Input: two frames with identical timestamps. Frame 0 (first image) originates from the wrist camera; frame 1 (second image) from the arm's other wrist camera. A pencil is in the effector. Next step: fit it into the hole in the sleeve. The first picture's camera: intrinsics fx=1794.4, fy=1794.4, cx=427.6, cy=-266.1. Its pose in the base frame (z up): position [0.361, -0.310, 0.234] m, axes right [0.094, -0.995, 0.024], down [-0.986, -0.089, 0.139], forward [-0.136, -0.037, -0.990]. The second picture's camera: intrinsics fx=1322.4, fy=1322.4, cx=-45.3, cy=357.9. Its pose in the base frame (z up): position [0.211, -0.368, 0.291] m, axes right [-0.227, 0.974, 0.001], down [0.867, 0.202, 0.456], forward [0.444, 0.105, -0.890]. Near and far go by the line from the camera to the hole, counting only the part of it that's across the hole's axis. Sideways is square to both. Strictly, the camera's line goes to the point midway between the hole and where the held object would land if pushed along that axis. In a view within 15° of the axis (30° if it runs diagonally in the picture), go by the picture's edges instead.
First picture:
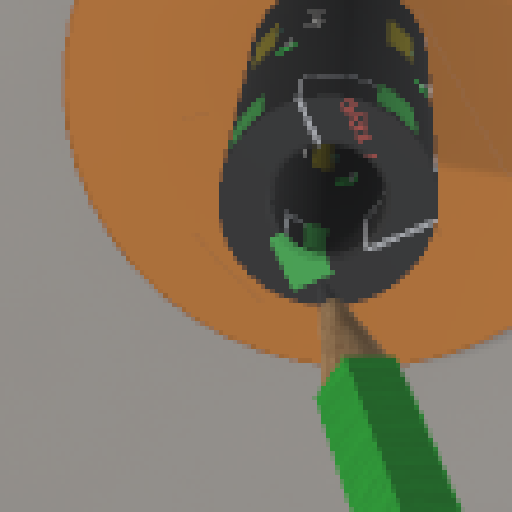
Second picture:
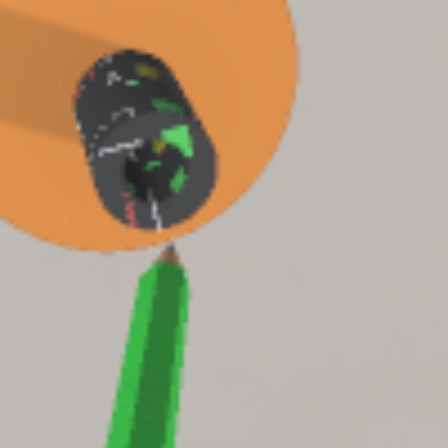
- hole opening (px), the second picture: (155, 172)
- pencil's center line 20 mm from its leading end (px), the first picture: (365, 398)
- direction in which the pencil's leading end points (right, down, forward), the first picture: [-0.22, -0.16, 0.96]
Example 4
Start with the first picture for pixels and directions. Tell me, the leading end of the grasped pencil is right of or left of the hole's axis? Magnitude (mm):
0.2 mm right
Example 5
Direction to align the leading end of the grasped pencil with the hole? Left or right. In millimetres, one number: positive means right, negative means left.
-0.2
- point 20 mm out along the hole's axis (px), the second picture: (170, 209)
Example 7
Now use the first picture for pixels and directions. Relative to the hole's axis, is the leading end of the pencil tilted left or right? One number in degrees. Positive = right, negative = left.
-12
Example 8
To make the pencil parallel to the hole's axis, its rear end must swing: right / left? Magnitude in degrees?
12° left
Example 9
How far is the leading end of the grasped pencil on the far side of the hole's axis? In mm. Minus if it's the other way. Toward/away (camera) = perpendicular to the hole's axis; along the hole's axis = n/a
-3.6
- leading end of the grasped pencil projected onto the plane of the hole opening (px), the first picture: (332, 170)
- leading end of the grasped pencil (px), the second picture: (170, 245)
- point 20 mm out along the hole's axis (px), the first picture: (321, 283)
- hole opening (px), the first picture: (328, 201)
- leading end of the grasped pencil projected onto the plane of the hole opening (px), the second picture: (149, 189)
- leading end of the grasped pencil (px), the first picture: (324, 286)
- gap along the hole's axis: 28.3 mm
